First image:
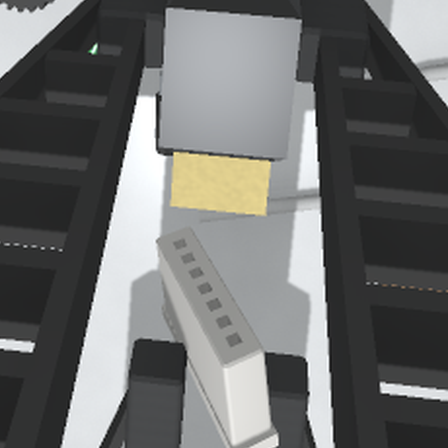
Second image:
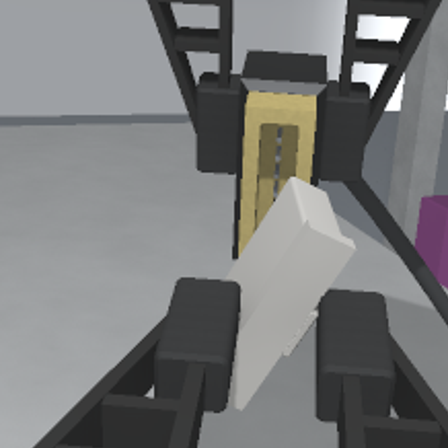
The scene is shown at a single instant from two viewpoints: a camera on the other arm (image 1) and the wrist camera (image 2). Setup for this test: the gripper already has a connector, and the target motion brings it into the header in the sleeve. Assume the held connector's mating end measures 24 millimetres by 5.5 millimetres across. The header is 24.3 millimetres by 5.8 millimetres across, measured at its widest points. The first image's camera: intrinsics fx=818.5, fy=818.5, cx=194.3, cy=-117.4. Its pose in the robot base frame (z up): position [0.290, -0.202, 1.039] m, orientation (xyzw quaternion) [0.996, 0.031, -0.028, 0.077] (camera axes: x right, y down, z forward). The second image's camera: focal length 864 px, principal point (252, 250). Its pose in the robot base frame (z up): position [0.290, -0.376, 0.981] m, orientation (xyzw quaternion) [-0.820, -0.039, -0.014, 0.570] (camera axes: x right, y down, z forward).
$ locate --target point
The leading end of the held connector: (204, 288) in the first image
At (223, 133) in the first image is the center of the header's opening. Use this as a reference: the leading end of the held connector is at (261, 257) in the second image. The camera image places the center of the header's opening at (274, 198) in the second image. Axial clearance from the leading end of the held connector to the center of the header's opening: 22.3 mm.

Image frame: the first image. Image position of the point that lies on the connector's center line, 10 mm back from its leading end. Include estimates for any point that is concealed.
(212, 346)
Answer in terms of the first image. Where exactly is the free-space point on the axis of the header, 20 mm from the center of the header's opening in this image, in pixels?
(213, 263)
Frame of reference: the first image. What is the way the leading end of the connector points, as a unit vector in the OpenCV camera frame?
[-0.10, -0.94, -0.31]
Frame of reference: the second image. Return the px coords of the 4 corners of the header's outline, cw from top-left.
(260, 122), (299, 125), (287, 269), (252, 266)
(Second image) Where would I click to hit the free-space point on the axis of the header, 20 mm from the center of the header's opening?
(267, 262)
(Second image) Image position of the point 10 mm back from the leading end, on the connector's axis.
(269, 300)
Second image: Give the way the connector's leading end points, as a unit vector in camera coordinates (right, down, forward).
[-0.09, -0.51, 0.86]
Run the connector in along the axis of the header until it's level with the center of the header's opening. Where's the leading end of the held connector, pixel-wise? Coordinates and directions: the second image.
(270, 186)
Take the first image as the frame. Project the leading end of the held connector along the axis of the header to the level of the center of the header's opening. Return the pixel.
(216, 142)
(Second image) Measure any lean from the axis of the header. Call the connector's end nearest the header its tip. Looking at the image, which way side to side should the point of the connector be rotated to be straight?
Right
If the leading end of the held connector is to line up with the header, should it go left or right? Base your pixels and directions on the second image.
right
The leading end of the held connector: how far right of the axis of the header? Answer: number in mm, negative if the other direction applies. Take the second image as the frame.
-1
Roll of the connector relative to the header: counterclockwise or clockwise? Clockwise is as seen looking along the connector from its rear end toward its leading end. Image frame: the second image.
clockwise
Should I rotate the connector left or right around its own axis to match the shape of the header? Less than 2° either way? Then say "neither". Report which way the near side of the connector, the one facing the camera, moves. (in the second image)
left
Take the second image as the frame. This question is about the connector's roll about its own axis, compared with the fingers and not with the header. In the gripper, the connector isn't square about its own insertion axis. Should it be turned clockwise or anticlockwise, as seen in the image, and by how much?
anticlockwise, 27.0°
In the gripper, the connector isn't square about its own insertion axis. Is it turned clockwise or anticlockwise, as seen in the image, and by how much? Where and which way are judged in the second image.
clockwise, 27.0°
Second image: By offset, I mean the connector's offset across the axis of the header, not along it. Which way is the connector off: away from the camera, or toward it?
toward
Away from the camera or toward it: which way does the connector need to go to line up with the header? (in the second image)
away
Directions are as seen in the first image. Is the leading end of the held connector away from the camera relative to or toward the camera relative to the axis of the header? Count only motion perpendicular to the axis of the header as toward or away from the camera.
toward
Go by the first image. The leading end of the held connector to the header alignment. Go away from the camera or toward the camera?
away
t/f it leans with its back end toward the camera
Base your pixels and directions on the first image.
false
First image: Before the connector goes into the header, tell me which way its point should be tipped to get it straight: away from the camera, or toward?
Away
